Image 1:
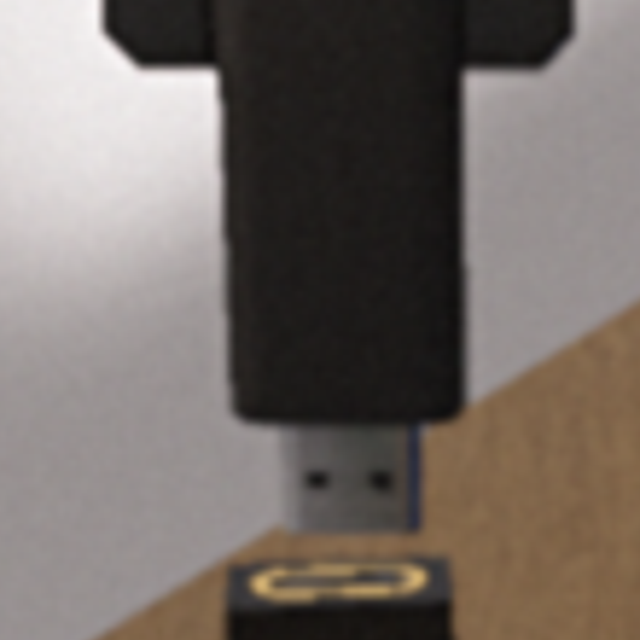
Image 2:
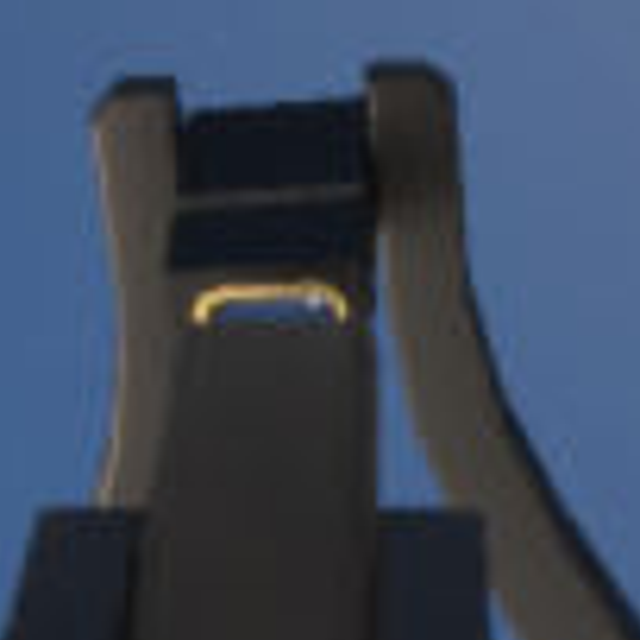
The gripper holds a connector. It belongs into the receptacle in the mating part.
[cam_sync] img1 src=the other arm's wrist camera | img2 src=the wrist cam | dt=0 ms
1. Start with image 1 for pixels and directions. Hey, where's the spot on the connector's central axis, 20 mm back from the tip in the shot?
[343, 189]
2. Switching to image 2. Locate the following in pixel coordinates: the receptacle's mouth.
[269, 313]
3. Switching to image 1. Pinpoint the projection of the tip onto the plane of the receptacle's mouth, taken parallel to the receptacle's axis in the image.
[355, 572]
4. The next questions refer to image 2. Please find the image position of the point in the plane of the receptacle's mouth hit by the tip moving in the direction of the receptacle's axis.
[280, 295]
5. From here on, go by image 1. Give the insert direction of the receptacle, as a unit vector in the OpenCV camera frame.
[0.02, 0.91, 0.41]
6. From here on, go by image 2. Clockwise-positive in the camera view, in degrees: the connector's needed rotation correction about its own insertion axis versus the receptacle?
-6°
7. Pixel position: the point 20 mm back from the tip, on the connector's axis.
[266, 469]
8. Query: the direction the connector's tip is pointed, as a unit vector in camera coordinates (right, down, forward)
[-0.02, -0.51, 0.86]
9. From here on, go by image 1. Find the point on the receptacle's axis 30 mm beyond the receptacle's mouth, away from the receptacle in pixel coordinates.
[313, 68]
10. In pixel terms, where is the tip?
[353, 531]
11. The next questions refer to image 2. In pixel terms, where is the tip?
[279, 316]
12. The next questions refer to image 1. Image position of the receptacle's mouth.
[339, 581]
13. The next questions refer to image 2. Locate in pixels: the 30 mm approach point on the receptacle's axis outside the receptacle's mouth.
[246, 589]
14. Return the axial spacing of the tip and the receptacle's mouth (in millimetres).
3
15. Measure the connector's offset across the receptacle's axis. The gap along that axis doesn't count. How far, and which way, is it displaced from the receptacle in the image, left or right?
1 mm right
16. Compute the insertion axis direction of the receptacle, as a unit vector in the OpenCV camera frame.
[-0.01, -0.59, 0.81]
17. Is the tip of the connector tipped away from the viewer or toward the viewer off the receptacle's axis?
Away
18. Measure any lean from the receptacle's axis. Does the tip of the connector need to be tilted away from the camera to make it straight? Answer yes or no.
no
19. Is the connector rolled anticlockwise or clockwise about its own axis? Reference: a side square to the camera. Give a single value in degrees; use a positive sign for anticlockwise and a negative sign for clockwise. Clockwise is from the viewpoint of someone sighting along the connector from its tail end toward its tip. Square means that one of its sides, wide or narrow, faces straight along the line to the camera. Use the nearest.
5
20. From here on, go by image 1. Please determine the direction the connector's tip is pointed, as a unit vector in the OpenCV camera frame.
[0.01, 0.95, 0.32]
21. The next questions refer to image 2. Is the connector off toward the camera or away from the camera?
toward the camera
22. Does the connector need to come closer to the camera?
No.
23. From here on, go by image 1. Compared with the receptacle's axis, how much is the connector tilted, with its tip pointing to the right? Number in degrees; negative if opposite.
-1
